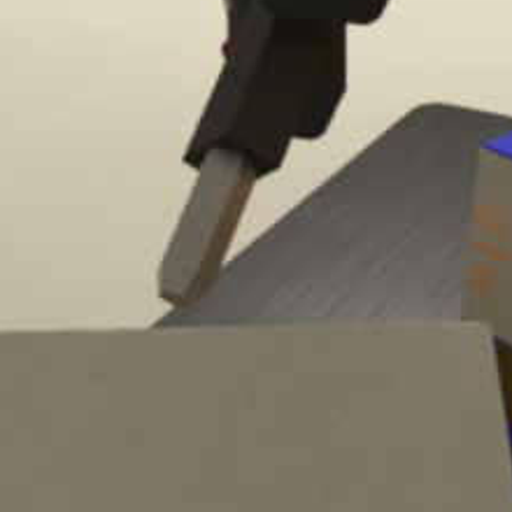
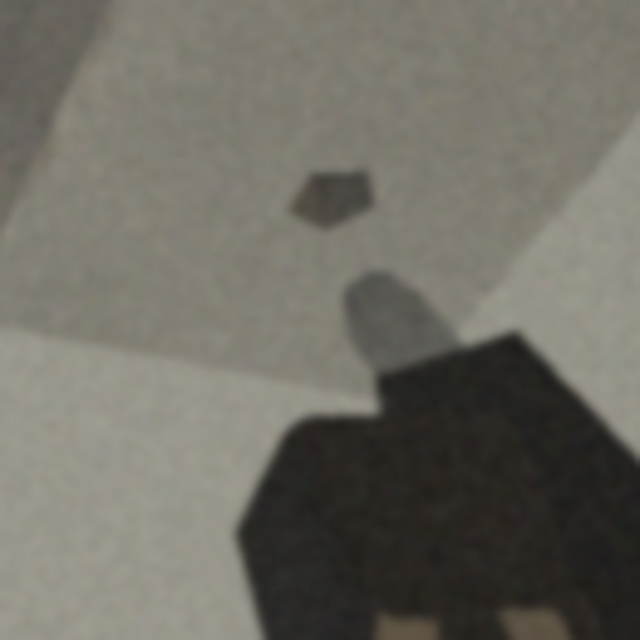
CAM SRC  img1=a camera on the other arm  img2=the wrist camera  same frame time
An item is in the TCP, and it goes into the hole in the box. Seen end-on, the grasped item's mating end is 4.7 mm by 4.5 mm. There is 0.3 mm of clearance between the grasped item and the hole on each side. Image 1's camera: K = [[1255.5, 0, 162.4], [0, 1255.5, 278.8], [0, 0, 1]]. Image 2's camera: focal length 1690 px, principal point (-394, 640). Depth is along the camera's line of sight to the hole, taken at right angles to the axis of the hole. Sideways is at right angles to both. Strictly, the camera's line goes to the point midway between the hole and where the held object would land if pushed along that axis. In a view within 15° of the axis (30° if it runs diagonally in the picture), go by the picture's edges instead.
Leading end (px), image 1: (173, 299)
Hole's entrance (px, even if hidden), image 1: (157, 412)
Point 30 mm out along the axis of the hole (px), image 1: (153, 89)
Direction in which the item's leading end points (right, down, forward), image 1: [-0.36, 0.85, -0.37]
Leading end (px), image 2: (365, 291)
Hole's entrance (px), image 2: (333, 199)
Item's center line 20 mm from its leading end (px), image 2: (506, 461)
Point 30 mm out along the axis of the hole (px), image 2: (380, 580)
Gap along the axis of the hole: 9.2 mm
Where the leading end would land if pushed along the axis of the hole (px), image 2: (351, 186)
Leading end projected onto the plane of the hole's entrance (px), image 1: (175, 409)
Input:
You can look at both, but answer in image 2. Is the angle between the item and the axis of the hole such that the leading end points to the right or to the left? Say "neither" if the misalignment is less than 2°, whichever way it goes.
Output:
Left
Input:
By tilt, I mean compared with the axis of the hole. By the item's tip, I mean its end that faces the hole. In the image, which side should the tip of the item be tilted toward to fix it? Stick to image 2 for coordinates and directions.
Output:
Right
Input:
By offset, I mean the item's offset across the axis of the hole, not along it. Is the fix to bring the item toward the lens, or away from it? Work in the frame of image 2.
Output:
Away from the lens, 0.8 mm.
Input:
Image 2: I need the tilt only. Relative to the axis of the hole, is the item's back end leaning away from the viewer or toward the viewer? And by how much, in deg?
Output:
Toward, 16°
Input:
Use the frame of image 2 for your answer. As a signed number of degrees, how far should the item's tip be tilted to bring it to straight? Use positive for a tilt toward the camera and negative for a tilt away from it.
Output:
+16°
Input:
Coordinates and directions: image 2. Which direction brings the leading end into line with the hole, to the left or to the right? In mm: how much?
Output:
Left, 1.2 mm
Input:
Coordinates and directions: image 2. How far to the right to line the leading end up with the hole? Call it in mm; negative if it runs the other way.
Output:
-1.2
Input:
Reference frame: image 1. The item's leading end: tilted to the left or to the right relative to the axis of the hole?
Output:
Left
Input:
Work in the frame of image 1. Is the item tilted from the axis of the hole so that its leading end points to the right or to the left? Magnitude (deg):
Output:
Left, 22°
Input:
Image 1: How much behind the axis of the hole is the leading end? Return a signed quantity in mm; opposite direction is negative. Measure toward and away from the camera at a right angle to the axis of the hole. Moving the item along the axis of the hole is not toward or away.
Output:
-0.6
